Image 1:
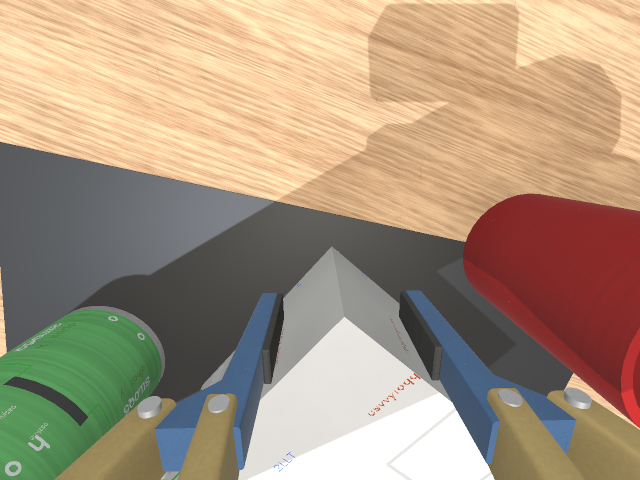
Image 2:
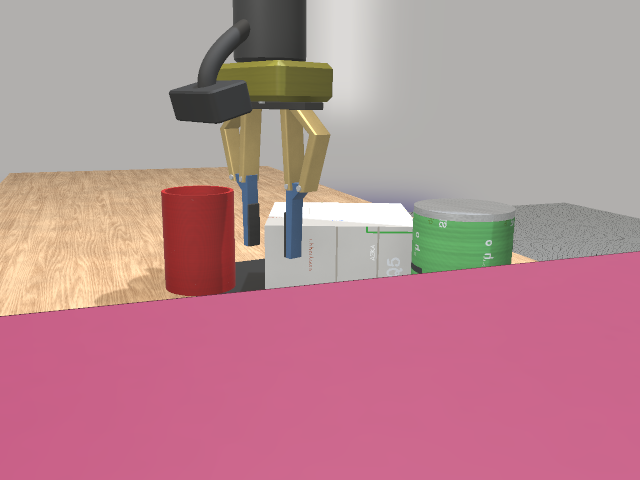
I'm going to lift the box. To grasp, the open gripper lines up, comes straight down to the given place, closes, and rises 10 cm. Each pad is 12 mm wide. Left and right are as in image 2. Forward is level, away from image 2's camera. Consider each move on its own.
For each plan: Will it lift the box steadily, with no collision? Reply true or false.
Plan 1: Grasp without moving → false
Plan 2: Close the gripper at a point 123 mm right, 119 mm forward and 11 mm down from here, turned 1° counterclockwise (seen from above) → false
